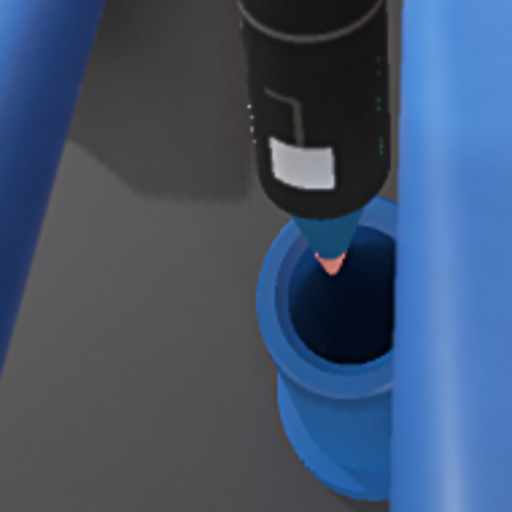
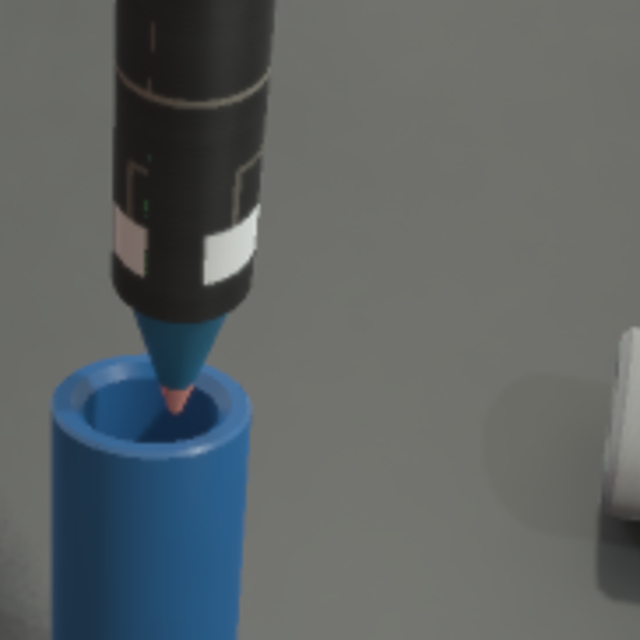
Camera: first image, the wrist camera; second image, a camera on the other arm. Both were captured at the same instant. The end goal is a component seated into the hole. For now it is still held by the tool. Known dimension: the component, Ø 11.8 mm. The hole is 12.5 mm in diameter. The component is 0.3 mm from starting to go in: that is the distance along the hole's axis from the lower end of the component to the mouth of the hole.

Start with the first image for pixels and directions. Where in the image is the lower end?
[332, 268]

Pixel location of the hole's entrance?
[352, 289]

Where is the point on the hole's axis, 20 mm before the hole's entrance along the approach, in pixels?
[334, 216]

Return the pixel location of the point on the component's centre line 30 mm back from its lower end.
[316, 54]

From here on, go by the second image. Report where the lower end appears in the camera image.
[175, 407]

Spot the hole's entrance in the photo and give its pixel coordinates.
[151, 400]

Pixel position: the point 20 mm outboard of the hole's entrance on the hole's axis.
[157, 199]

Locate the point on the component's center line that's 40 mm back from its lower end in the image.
[193, 40]

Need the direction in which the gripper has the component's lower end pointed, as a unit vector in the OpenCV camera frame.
[-0.03, 0.72, 0.70]

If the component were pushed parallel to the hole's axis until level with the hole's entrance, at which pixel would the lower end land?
[174, 410]

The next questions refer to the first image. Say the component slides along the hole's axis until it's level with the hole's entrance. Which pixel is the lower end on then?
[332, 269]

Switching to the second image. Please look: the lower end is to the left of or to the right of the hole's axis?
right

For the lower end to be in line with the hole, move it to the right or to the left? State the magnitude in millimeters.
left, 2.2 mm

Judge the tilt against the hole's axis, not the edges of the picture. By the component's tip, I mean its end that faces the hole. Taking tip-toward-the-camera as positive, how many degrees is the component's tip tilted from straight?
-16 degrees

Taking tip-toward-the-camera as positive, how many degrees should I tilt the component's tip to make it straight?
16 degrees

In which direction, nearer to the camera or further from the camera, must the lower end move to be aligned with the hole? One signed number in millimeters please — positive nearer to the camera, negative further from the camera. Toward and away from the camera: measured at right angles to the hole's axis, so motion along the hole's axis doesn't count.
-1.6

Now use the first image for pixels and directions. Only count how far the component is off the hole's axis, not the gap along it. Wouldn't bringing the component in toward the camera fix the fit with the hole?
Yes

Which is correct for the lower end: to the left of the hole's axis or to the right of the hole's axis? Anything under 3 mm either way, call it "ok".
ok

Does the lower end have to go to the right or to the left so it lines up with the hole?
right

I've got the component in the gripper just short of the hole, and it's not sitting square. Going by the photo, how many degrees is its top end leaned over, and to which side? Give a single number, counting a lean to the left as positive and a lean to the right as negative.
-6°

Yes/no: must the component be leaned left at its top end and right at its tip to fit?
yes
